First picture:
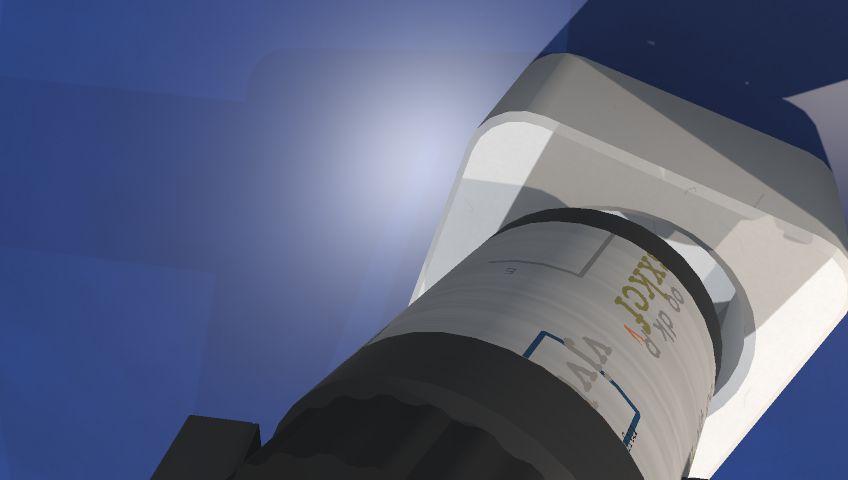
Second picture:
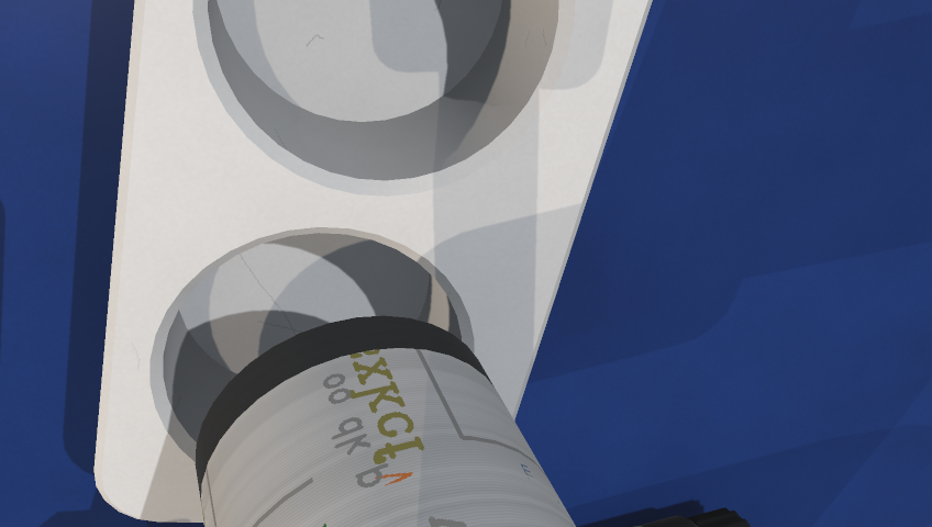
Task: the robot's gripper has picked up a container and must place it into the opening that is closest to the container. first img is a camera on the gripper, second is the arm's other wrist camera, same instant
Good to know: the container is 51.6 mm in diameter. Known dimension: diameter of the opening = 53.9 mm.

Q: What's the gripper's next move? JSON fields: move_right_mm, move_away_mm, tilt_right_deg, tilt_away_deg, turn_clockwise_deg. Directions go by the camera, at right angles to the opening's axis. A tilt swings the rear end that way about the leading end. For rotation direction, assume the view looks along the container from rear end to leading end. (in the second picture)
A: {"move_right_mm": -3.3, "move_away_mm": -6.0, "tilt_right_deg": -7, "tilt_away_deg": -8, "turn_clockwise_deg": 0}
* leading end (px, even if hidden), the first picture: [584, 329]
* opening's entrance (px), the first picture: [605, 329]
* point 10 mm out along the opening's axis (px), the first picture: [597, 358]
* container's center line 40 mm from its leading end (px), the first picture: [509, 441]
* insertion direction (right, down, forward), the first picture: [0.35, -0.48, 0.81]
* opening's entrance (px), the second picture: [319, 372]
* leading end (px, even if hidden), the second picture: [347, 428]
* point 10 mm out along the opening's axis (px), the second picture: [324, 405]
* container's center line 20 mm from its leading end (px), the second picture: [379, 516]
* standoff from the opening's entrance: 9.7 mm
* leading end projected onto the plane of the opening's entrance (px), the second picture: [341, 395]
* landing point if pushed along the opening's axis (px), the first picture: [592, 302]
